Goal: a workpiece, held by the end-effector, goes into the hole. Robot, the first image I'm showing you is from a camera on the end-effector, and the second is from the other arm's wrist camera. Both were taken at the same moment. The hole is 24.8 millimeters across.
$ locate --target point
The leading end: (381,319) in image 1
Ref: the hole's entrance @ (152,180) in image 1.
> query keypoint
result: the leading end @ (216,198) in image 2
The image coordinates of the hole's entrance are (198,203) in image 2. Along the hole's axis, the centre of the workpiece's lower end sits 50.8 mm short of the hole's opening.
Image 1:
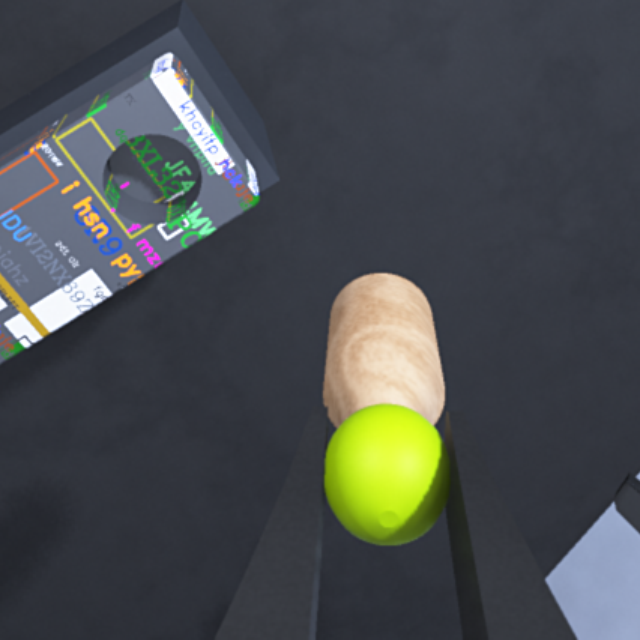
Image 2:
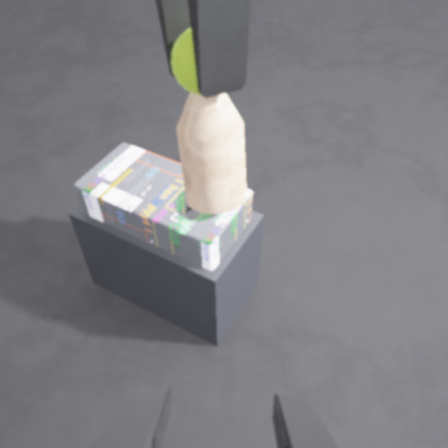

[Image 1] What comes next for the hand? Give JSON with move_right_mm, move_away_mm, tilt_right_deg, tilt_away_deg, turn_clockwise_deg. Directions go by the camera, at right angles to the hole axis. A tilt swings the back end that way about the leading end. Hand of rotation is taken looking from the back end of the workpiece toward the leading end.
{"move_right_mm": -46.6, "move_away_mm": -21.3, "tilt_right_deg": 11, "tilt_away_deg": 4, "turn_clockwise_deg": 0}
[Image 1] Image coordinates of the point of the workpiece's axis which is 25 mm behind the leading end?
(383,387)
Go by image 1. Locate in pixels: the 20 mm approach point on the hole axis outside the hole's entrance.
(147,209)
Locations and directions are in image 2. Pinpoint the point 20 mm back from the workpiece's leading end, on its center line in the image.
(211,146)
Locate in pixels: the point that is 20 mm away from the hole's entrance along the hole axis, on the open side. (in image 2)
(196,173)
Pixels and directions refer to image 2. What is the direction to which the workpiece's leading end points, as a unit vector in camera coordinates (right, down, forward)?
[0.06, 0.79, 0.61]
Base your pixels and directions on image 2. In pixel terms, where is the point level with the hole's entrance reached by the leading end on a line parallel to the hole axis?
(218,283)
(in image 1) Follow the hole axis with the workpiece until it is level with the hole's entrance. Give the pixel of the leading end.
(339,223)
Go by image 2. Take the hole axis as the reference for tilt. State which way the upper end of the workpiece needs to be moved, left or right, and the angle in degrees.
Right, 3.0 degrees
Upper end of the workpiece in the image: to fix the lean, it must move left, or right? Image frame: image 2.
right
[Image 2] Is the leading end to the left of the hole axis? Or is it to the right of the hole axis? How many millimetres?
Right, 7.6 mm
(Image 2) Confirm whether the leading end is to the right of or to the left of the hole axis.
Right
